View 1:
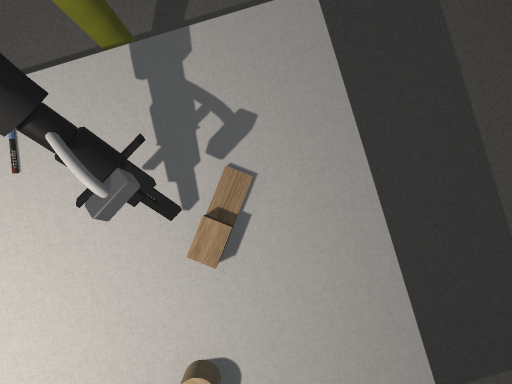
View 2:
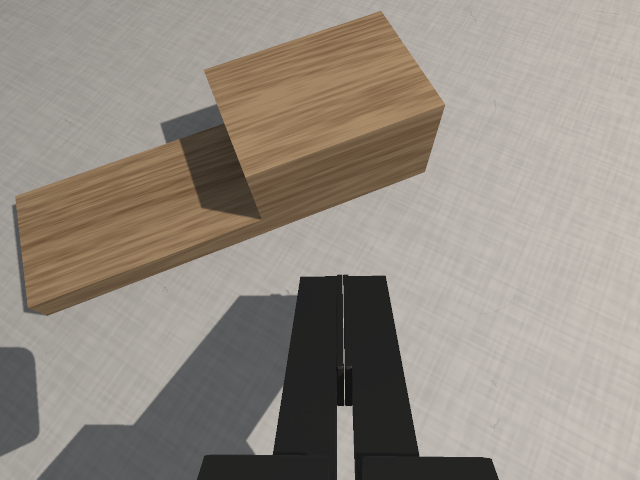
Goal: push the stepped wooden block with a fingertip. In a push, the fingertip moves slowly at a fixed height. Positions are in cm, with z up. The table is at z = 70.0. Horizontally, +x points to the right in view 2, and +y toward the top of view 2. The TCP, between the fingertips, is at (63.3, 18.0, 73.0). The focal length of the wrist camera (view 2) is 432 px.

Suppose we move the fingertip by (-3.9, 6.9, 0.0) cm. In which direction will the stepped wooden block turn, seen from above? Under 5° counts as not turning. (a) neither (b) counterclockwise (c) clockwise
c

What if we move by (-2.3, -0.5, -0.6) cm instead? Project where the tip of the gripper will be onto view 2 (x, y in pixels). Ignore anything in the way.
(275, 313)

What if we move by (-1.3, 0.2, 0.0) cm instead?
(304, 284)
